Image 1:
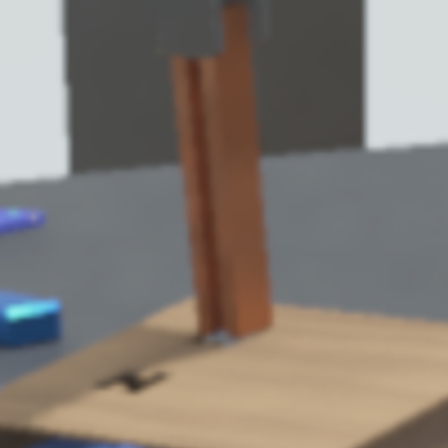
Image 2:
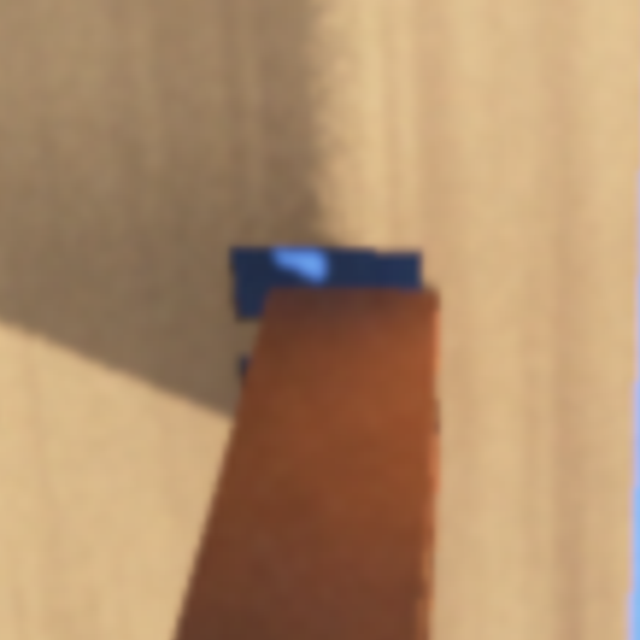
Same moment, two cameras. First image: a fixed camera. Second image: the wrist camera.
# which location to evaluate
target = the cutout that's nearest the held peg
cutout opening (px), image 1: (224, 335)
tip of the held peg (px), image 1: (236, 331)
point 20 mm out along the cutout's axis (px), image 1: (214, 249)
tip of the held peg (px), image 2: (357, 368)
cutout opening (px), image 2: (330, 341)
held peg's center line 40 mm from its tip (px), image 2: (322, 600)
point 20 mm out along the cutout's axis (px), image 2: (295, 445)
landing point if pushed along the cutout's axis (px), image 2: (358, 365)
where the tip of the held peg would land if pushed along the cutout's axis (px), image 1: (236, 333)
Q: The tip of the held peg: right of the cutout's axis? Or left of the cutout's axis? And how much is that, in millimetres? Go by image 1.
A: right, 2.7 mm
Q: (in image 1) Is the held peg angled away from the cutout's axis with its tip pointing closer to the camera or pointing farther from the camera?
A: closer
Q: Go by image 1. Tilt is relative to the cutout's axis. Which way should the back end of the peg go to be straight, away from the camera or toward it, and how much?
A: Toward the camera, 3.0 degrees.
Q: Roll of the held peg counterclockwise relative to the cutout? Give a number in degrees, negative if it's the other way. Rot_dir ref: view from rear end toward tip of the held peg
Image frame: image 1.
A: -1.2
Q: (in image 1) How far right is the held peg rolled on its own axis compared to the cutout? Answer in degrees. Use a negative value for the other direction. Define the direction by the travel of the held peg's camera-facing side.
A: -1.2
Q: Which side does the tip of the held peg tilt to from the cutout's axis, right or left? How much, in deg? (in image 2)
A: left, 2.6°
